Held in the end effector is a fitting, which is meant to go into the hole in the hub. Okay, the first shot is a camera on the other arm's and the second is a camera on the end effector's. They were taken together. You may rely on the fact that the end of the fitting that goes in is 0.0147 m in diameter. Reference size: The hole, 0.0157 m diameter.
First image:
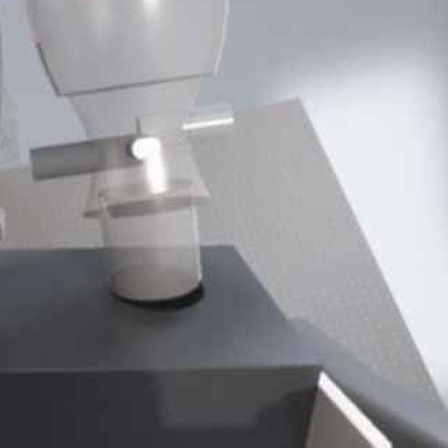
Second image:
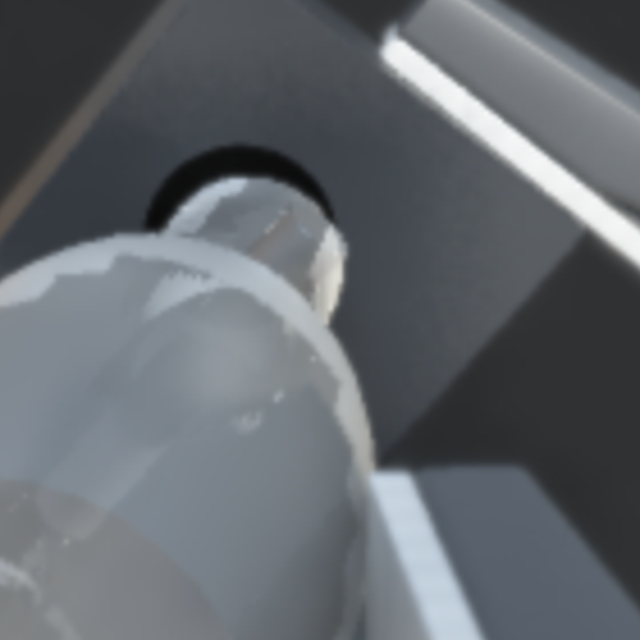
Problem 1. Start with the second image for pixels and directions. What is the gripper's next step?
Swing the fitting's tail end 11.7° right, pivoting on its tip. Move the fitting 0.8 mm left and 1.7 mm closer to the camera. Then push it straight in.
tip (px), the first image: [154, 283]
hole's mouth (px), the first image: [155, 286]
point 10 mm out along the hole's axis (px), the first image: [159, 230]
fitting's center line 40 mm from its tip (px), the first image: [127, 25]
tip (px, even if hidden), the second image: [253, 262]
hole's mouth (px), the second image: [239, 237]
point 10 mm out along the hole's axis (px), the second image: [243, 275]
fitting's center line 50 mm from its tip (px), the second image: [105, 530]
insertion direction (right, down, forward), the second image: [0.07, -0.26, 0.96]
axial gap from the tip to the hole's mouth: 1.6 mm
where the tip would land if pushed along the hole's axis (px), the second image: [252, 256]
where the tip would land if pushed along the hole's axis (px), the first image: [154, 291]
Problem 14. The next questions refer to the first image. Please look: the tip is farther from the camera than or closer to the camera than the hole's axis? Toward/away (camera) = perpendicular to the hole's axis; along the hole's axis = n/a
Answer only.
closer
